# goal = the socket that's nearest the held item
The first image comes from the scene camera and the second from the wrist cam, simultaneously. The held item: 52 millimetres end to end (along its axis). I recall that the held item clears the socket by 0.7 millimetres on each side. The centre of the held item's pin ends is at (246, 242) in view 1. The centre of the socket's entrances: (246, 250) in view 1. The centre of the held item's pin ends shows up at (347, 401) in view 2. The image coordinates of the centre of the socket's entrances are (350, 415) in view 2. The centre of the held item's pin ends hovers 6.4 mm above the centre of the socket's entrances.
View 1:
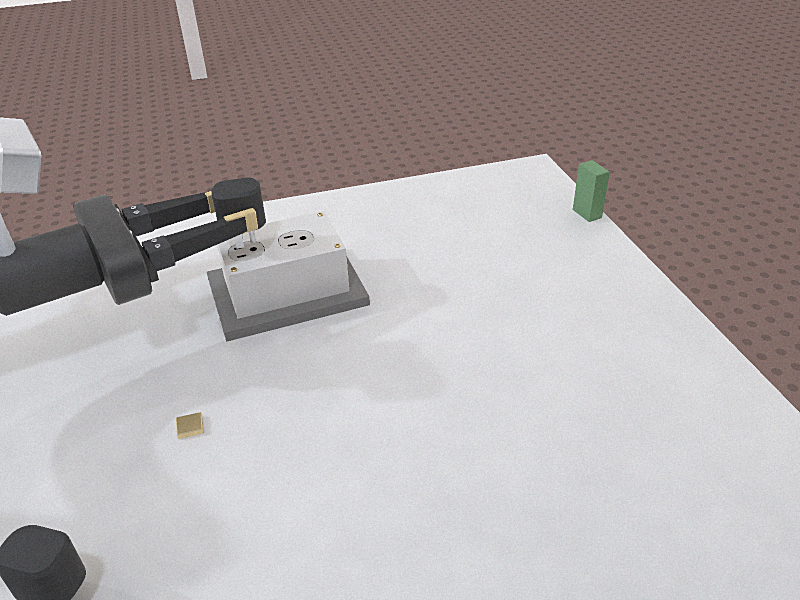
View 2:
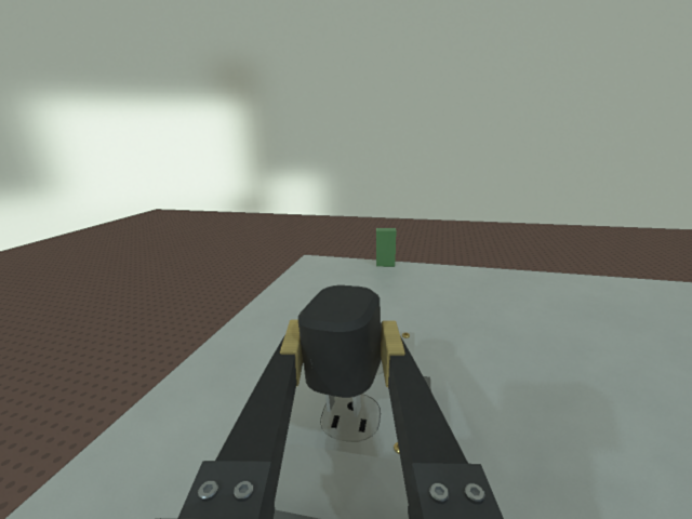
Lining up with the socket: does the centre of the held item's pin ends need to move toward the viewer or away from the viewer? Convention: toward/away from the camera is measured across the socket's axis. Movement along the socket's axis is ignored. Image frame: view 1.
toward
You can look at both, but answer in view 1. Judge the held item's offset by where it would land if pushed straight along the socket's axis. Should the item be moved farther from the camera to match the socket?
No
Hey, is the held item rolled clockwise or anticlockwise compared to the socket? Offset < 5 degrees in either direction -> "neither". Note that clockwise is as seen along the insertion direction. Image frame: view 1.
clockwise
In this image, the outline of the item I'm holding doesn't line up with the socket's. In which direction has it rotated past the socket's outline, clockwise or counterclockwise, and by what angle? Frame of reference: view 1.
Clockwise, 7°.
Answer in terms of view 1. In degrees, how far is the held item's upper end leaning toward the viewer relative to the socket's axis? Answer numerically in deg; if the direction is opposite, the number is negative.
-2
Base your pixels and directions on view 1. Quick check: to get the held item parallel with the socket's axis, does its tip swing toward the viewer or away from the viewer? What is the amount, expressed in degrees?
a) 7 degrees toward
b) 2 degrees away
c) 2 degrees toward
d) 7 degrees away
b
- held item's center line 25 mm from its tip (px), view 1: (241, 216)
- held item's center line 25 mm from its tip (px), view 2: (344, 356)
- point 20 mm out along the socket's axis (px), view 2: (350, 380)
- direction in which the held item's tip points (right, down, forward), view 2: [0.07, 0.94, 0.34]
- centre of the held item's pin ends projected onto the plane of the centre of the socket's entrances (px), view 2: (347, 412)
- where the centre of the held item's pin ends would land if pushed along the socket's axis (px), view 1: (247, 249)
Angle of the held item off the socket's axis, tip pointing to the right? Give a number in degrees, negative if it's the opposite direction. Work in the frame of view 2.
2
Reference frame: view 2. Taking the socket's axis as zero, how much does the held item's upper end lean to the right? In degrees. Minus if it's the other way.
-2
